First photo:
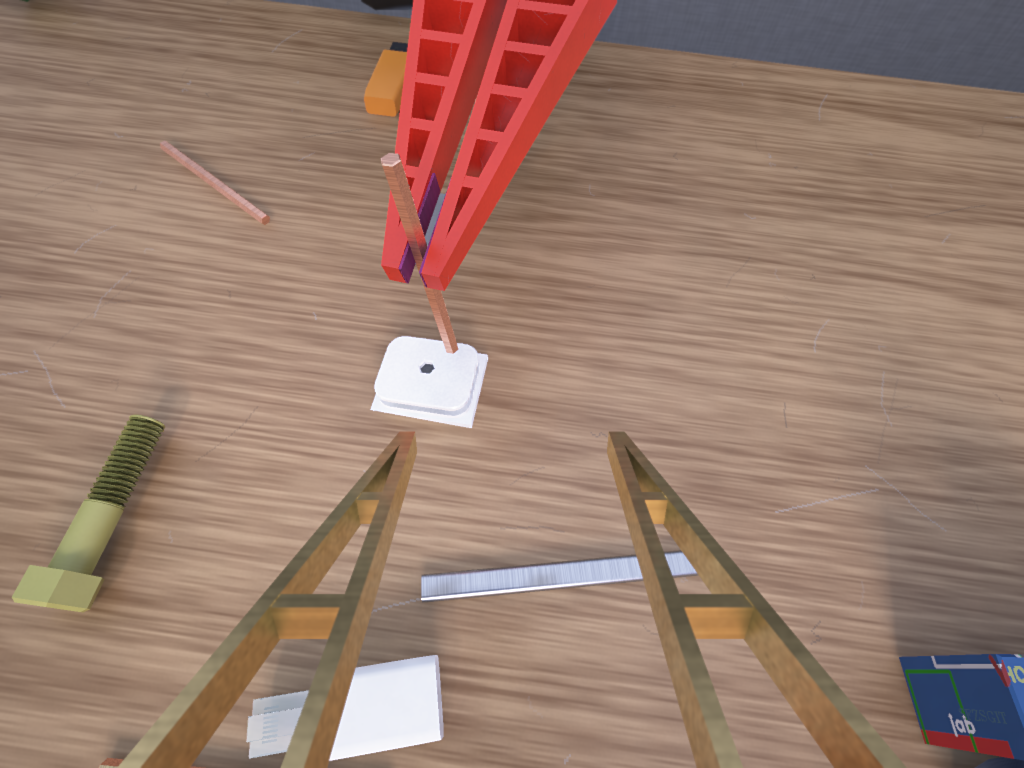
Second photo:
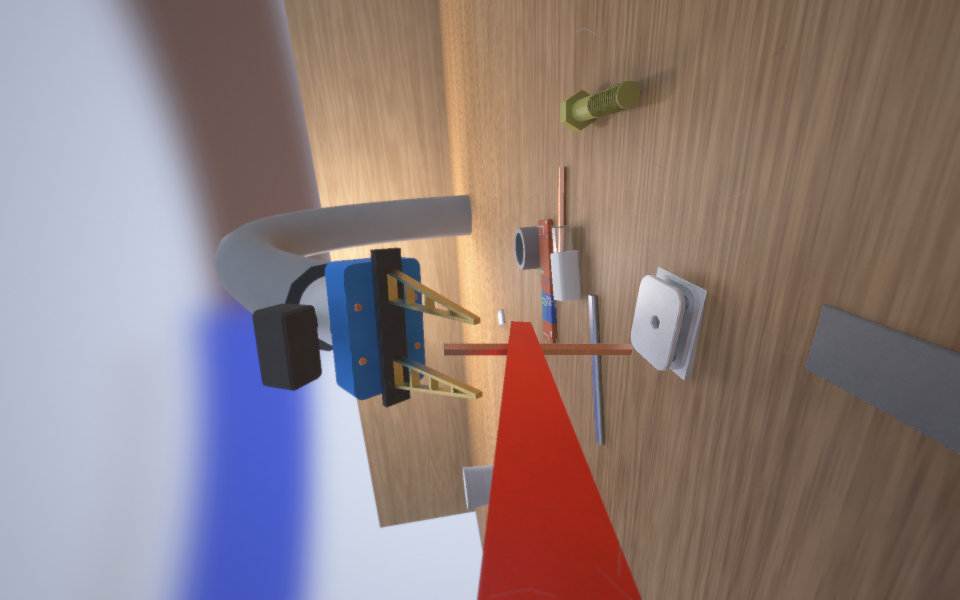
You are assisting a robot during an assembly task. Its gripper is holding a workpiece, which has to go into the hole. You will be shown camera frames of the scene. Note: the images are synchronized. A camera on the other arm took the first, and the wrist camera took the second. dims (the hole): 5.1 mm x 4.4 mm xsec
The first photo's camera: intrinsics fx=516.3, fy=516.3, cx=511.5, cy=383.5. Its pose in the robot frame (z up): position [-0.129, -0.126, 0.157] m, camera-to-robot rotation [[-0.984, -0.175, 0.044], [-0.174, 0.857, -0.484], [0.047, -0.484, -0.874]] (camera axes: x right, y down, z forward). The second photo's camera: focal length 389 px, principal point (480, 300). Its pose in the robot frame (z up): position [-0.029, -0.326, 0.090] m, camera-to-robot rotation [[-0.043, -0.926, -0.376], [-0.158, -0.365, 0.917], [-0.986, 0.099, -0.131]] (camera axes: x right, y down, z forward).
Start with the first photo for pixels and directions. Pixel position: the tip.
(452, 348)

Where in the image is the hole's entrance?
(426, 366)

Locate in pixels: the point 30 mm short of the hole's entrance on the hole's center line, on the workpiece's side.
(408, 310)

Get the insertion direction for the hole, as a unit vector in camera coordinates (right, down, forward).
[0.03, 0.50, 0.87]

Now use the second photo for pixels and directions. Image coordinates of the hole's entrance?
(654, 322)

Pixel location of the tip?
(629, 349)

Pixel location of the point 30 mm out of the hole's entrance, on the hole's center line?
(577, 325)

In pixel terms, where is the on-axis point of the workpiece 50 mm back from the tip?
(496, 349)

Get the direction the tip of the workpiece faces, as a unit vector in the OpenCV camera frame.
[0.98, 0.02, 0.18]

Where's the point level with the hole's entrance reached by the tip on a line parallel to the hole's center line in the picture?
(653, 347)

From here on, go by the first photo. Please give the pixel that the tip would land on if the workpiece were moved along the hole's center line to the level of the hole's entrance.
(455, 364)

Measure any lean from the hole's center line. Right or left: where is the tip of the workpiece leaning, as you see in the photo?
right

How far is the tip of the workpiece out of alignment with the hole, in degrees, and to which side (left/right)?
3 degrees, right

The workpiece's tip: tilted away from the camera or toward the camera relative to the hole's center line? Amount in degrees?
Toward, 1 degree

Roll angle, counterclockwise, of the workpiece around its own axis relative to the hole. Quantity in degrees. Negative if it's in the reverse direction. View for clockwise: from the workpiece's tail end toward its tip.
-5

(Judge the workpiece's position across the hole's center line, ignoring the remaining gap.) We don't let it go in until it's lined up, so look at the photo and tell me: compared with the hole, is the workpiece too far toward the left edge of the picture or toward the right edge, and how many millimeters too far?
Toward the right edge, 9.3 mm

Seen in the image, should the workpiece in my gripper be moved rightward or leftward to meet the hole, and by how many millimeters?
Leftward, 9.3 mm

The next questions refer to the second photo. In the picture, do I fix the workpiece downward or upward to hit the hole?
Fix it upward in the picture.

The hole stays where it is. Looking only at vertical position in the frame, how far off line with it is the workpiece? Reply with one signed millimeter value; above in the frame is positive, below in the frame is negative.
-9.3 mm
